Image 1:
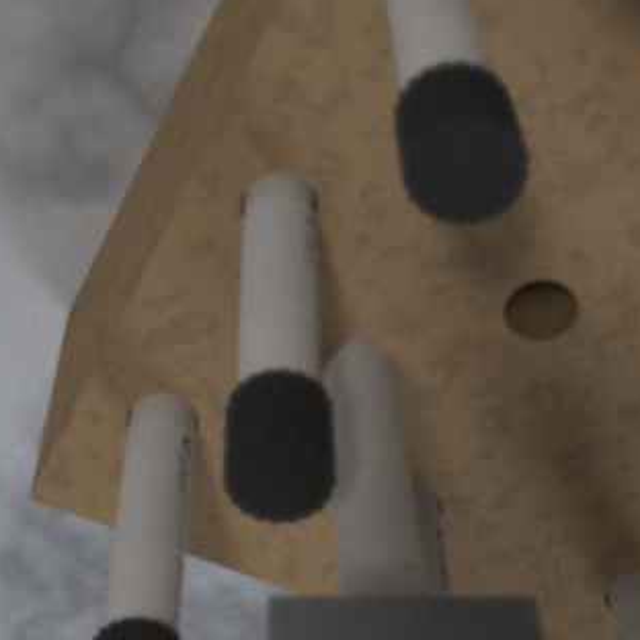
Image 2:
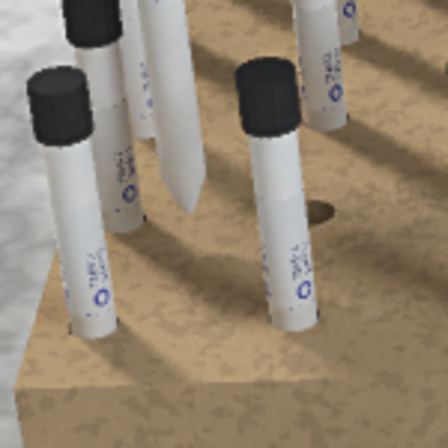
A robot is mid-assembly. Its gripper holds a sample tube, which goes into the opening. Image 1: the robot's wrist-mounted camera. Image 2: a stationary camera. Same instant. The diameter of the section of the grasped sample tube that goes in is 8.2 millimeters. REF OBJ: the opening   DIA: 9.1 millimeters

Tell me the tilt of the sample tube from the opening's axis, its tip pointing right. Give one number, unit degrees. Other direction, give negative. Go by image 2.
0
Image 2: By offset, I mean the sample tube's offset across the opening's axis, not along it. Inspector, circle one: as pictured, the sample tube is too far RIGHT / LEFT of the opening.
Left
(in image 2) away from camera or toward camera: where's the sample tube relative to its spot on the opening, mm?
toward camera, 6 mm
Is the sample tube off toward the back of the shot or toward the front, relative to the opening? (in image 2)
Toward the front
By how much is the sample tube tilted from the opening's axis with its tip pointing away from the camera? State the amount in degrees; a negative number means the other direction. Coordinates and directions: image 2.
-3
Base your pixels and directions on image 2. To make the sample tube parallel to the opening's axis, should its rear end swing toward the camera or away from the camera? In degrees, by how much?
3 degrees toward
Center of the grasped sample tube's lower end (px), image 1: (356, 343)
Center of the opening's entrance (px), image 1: (541, 310)
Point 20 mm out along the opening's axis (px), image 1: (568, 414)
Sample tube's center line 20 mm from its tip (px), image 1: (367, 445)
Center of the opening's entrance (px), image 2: (310, 213)
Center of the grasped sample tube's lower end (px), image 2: (188, 211)
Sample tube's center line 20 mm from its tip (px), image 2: (175, 111)
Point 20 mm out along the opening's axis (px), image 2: (300, 117)
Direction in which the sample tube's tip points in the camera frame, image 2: [0.10, 0.90, 0.41]
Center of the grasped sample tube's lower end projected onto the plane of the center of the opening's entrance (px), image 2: (192, 244)
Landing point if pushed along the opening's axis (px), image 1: (353, 309)
